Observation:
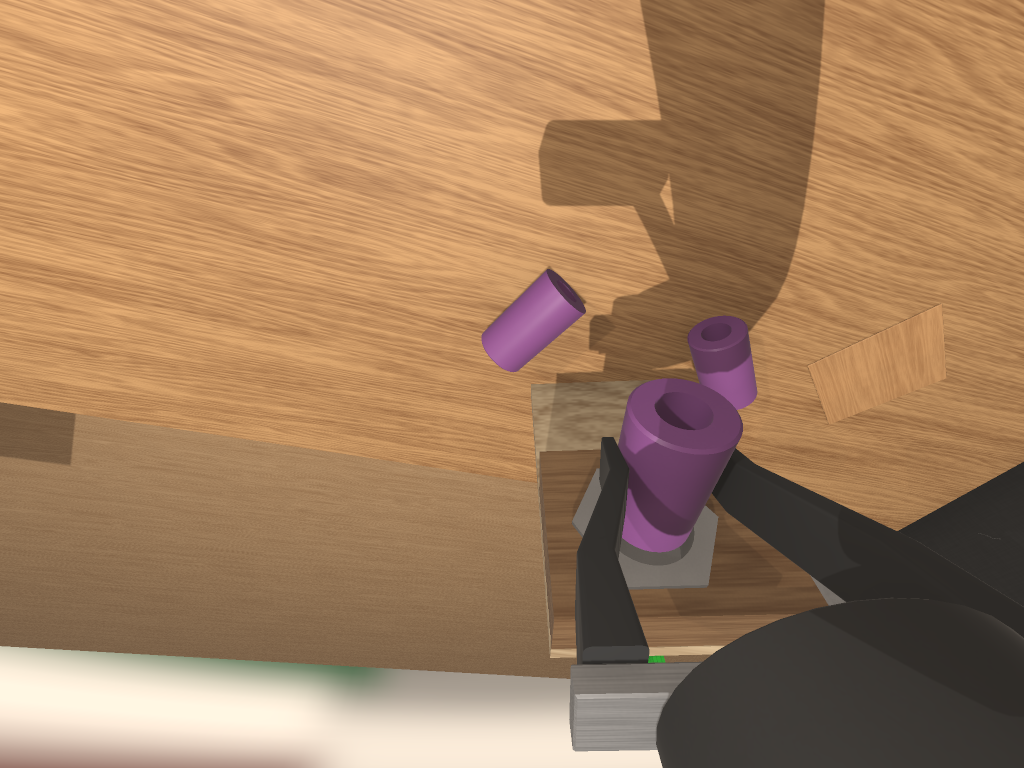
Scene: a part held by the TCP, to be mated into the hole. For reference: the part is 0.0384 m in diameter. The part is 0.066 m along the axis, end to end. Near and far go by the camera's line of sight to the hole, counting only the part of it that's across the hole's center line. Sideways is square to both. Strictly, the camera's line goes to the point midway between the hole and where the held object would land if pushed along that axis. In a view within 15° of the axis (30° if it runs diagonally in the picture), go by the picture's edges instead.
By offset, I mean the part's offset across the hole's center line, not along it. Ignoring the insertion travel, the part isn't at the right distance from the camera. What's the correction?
Bring it closer to the camera.

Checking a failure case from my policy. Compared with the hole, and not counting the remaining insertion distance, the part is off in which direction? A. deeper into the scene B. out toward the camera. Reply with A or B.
A

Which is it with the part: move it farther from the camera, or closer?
Move it closer to the camera, 1.8 mm.
